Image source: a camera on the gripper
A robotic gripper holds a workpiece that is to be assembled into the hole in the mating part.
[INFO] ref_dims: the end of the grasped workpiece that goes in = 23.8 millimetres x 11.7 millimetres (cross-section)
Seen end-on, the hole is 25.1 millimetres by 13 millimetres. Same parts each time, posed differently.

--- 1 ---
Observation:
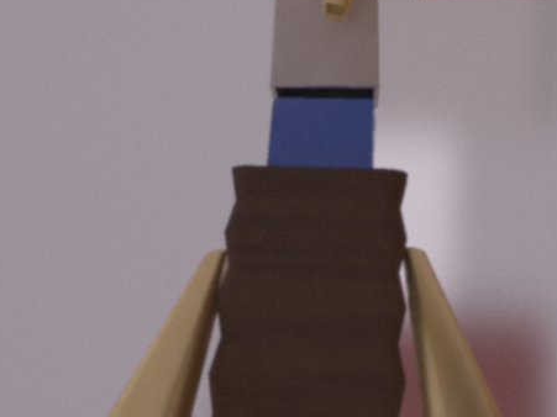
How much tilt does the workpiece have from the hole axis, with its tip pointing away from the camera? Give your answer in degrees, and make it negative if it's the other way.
-2

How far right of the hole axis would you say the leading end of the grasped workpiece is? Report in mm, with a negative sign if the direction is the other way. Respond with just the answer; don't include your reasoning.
0.1

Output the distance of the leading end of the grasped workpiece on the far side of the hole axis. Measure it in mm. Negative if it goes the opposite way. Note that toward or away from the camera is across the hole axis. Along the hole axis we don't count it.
-8.7

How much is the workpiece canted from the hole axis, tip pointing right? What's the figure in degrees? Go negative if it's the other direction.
2
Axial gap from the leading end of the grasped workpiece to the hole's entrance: 6.2 mm

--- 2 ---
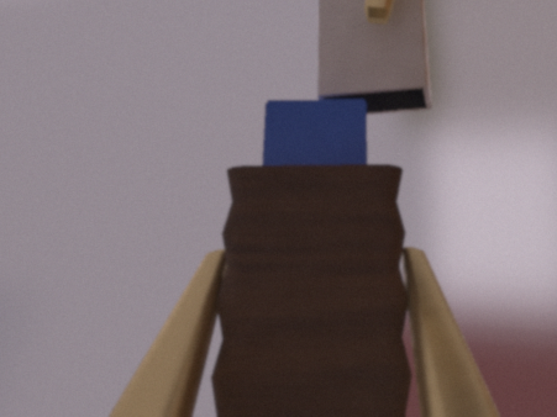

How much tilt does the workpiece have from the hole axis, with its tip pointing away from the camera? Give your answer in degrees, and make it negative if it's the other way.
0

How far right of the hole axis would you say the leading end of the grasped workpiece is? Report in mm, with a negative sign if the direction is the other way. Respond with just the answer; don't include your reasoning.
-14.7

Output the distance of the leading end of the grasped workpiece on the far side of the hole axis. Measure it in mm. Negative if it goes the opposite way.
-4.9

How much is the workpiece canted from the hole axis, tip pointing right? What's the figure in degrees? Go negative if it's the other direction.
0
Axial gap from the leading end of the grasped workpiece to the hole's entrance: 3.6 mm
